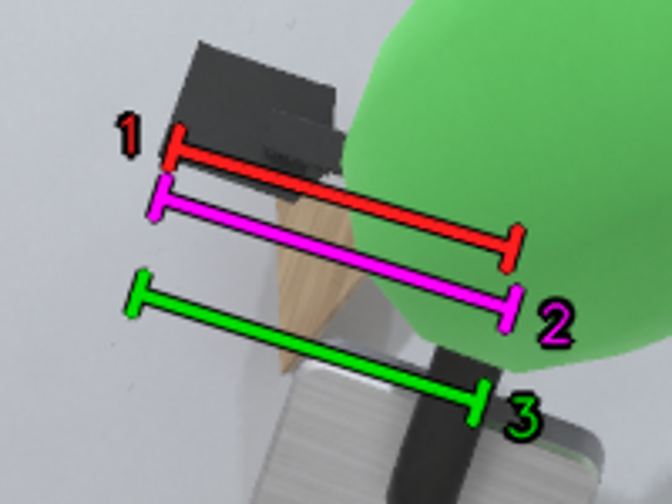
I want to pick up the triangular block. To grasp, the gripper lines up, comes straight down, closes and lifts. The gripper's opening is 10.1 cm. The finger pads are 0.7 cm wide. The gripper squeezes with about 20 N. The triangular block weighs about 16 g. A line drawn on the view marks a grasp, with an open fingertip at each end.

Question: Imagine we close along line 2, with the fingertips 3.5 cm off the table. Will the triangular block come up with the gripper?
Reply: No
